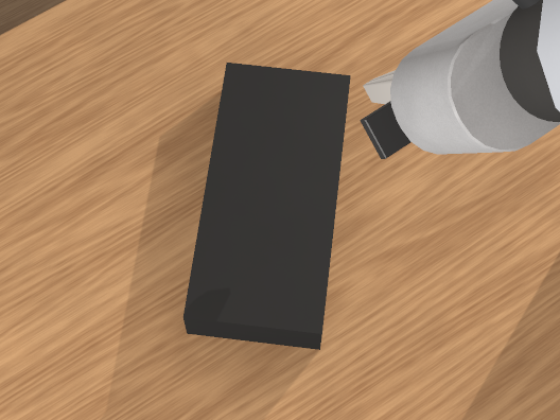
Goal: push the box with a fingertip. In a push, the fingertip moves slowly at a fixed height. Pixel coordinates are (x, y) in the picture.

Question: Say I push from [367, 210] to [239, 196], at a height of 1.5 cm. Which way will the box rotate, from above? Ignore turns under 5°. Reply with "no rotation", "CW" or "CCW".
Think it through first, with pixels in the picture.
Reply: In the picture, it goes mostly left.
The center of mass is at [271, 200].
The push's line passes through the center of mass.
Pushing left, through the center of mass, slides it with almost no turn.
Answer: no rotation
